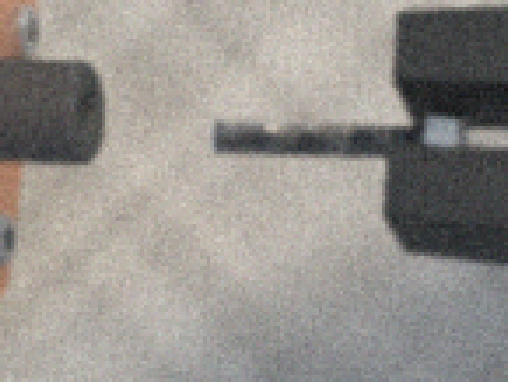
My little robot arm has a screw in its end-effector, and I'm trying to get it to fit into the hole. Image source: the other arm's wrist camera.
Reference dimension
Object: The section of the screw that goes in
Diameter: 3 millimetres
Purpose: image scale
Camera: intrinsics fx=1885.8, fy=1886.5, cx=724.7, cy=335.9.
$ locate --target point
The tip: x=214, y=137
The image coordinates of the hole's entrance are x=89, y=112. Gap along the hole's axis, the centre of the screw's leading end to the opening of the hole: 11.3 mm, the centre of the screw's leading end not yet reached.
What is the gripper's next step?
Shift the screw 1.7 mm toward the top of the picture and 3.6 mm to the far side. Then slide it straight in.
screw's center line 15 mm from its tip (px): x=399, y=142
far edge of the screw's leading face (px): x=219, y=137
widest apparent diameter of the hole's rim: 40 px
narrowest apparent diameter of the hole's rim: 14 px
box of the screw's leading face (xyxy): [208, 118, 219, 155]
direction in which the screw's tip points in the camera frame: [-1.00, -0.03, 0.01]
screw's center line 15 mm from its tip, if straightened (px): x=399, y=142
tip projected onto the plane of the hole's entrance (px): x=74, y=133
